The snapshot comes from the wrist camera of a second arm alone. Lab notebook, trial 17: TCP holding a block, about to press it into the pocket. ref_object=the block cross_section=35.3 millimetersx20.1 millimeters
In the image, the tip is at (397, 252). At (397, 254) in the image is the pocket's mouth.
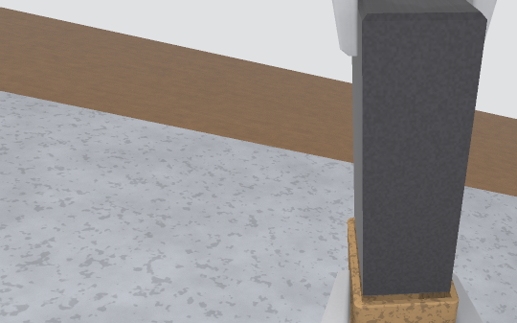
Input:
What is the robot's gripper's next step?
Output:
It's lined up and straight, so slide it straight in.

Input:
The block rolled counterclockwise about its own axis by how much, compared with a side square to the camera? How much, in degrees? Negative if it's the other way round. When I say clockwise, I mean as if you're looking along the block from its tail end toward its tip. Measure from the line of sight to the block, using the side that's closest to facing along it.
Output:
+9

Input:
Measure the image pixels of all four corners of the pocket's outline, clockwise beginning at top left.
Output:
(353, 219), (425, 217), (451, 297), (361, 301)

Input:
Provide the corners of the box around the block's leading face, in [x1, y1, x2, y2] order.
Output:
[357, 217, 444, 295]

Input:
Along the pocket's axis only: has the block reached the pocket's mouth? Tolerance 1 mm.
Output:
Yes

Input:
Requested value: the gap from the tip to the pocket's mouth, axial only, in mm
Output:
0.6 mm

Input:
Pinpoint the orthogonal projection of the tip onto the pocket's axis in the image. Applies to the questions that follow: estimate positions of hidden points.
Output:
(397, 252)

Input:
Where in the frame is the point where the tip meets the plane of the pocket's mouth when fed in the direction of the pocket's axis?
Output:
(397, 254)
